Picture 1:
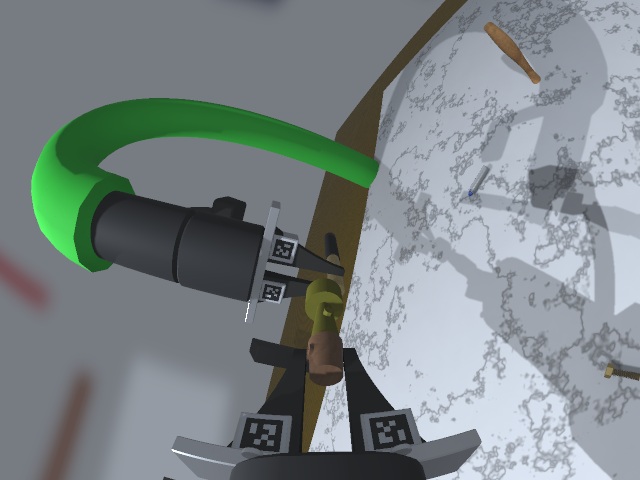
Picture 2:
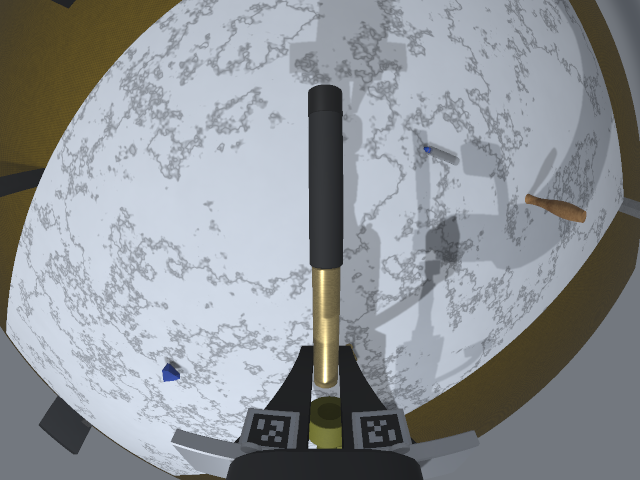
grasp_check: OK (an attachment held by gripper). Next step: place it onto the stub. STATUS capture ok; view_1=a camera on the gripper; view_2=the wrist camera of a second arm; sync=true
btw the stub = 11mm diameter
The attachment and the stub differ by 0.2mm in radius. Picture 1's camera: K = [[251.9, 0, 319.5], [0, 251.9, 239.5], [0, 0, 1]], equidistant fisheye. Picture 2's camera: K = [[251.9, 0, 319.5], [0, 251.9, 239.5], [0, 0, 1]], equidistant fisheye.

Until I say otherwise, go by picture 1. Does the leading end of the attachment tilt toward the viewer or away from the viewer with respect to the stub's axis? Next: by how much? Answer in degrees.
Toward, 1°

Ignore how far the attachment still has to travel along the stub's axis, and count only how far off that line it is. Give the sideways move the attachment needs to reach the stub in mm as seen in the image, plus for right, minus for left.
+8.4 mm

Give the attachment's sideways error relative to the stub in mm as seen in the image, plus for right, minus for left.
-8.4 mm

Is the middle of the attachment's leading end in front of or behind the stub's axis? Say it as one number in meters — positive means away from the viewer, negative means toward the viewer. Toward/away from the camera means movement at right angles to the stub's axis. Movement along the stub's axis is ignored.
-0.0054

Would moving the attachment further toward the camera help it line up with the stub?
No

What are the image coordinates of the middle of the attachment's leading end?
[323, 293]

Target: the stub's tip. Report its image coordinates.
[336, 291]

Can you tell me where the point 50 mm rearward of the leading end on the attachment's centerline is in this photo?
[325, 348]

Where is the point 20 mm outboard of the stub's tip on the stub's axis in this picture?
[338, 307]

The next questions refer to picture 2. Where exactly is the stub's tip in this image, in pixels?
[325, 382]

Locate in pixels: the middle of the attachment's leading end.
[329, 411]

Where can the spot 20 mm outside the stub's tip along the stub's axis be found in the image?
[325, 409]

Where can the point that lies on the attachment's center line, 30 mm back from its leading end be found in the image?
[327, 445]

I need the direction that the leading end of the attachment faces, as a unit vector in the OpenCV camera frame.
[0.01, -0.99, -0.16]

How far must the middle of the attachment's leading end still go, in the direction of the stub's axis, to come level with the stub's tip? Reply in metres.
0.0106 m

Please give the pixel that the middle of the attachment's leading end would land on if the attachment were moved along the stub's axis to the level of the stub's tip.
[330, 395]

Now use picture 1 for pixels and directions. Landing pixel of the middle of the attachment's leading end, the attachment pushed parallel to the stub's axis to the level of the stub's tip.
[323, 285]
